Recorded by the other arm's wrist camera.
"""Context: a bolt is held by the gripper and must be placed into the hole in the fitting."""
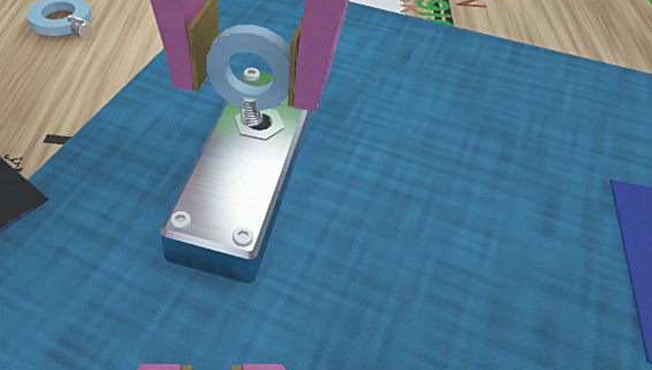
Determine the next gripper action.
Swing the bolt's back end 2.5° right, pivoting on its tip. Move the bolt 2.9 mm right. Then guide it straight in.
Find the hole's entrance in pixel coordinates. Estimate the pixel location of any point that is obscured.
(259, 121)
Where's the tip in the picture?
(251, 119)
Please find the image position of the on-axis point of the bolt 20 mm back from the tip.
(250, 73)
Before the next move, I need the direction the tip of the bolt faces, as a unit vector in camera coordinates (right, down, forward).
[0.06, 0.68, 0.73]
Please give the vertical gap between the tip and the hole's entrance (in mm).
0.3
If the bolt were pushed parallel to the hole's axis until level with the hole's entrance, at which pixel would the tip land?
(251, 120)
